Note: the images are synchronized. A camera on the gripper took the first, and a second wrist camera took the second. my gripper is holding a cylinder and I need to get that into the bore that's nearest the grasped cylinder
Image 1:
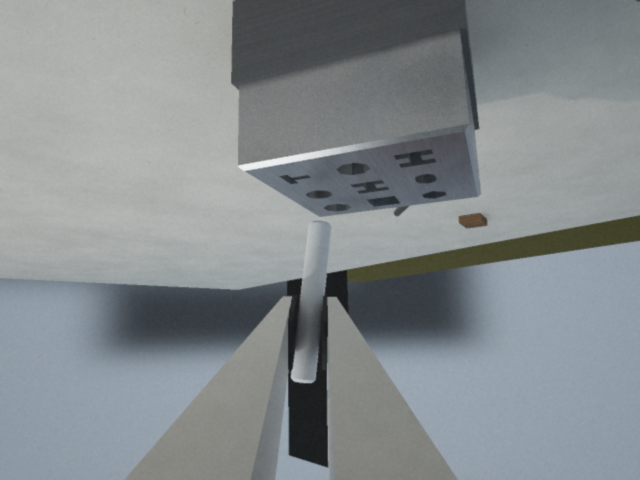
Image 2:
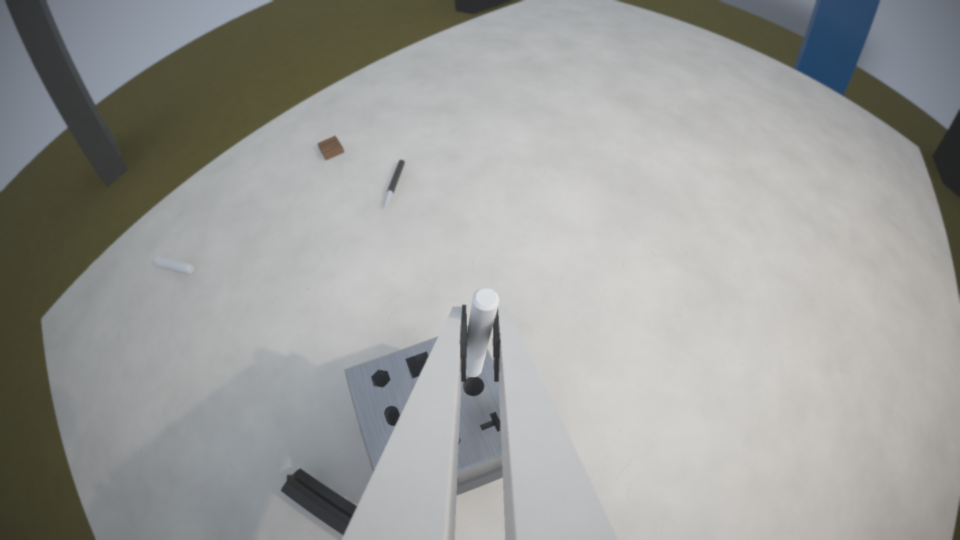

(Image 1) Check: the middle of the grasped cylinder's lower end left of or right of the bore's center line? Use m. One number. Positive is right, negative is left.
0.000
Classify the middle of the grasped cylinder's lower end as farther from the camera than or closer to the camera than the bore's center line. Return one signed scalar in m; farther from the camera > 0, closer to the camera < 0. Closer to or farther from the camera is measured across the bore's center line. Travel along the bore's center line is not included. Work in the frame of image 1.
0.004
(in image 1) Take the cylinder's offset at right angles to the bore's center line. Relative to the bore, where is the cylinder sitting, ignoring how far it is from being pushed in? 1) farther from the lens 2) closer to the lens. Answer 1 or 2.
1
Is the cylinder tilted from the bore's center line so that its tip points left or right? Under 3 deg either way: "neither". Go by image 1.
right
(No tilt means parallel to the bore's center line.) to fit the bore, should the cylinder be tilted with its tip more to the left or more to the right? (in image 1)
left
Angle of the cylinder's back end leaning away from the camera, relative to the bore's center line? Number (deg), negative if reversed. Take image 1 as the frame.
0
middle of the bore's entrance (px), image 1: [319, 194]
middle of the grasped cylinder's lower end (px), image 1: [320, 222]
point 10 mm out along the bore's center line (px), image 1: [320, 221]
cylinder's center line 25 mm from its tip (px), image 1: [312, 291]
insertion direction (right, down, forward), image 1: [-0.03, -0.98, 0.21]
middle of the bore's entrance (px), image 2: [473, 386]
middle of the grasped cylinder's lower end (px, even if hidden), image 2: [472, 369]
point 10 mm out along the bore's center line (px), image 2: [472, 377]
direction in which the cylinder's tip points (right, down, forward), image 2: [-0.09, 0.60, 0.79]
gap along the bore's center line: 0.009 m
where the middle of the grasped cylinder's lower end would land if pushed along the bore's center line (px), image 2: [473, 377]
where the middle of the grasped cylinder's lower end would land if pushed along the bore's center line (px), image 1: [319, 198]
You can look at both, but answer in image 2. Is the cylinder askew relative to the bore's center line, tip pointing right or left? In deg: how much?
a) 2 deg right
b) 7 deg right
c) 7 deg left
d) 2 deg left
c
